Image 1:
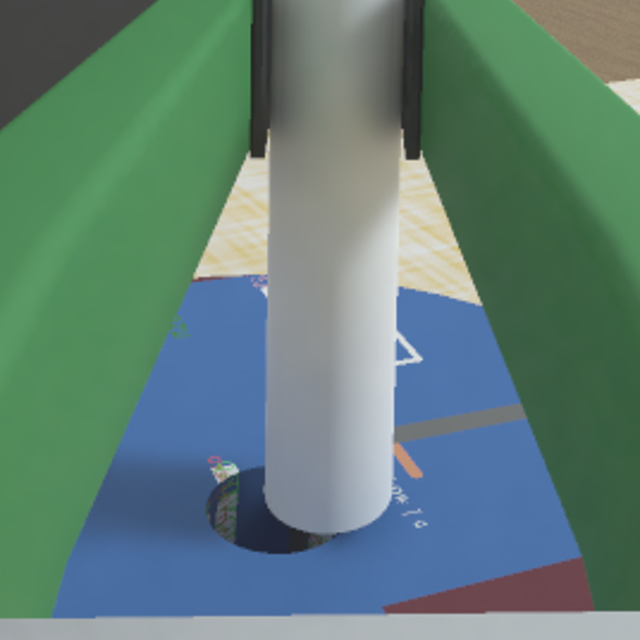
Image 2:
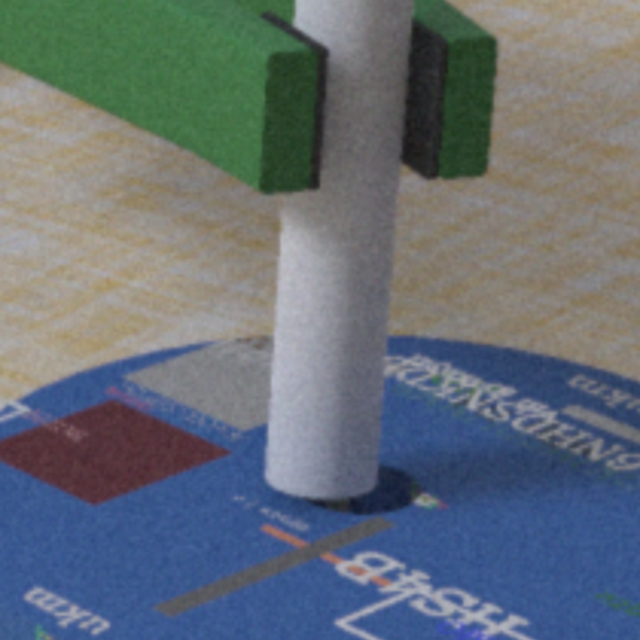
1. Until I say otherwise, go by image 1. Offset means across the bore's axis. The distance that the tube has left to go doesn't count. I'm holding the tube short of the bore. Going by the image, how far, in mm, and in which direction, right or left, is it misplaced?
6 mm, right
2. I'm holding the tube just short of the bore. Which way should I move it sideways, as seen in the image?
Left.
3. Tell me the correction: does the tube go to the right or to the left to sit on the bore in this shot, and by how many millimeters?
To the left, 6 millimeters
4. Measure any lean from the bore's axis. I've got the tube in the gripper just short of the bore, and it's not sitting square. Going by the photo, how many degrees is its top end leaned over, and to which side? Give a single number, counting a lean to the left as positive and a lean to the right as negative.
2.7°
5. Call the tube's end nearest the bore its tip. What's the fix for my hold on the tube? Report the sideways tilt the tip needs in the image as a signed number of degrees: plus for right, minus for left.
-2.7°
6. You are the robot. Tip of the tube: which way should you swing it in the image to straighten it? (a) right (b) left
b
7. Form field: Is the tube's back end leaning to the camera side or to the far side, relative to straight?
The back end leans 3.2° to the camera side.
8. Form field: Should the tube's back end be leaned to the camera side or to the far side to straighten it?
The back end should be leaned 3.2° to the far side.
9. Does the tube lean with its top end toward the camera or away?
toward
